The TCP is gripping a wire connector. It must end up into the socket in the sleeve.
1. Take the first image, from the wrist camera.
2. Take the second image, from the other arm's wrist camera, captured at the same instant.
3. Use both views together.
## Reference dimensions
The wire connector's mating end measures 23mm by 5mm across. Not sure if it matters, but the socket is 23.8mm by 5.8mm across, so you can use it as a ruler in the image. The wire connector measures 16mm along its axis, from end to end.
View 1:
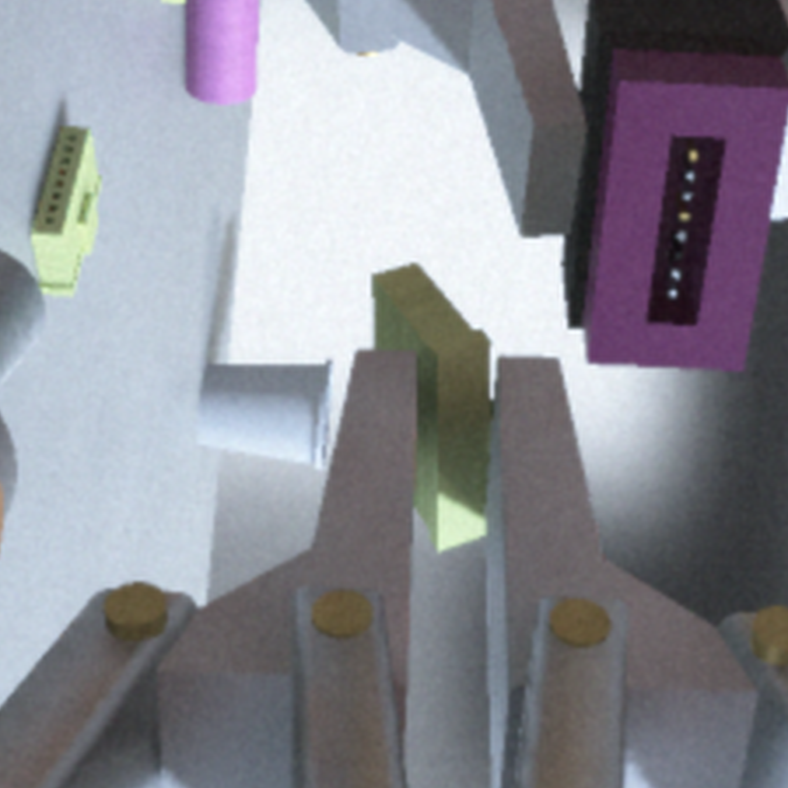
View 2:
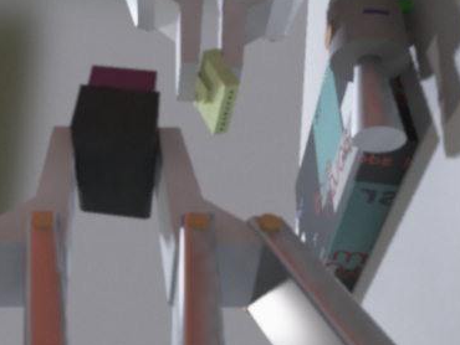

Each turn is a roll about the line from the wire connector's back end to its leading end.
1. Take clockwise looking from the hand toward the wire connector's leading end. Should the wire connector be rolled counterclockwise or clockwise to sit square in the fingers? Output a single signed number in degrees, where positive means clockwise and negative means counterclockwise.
2.9
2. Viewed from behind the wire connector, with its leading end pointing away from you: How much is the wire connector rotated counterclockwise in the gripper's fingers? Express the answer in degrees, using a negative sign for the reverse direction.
2.9
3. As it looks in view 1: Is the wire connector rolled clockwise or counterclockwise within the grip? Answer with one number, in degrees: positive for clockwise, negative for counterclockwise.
-2.9
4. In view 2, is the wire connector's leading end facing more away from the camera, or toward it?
toward
